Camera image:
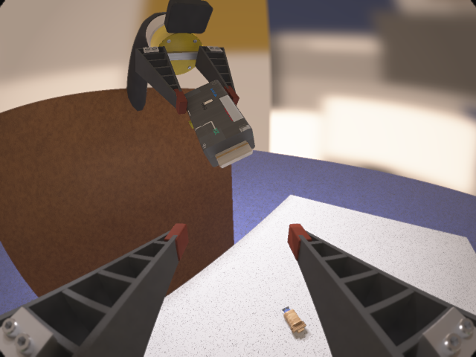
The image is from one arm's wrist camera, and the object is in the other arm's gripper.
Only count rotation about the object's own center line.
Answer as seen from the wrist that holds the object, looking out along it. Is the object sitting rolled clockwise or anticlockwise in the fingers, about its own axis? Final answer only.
clockwise

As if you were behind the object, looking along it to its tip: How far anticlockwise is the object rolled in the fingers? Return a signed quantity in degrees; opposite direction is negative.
-28
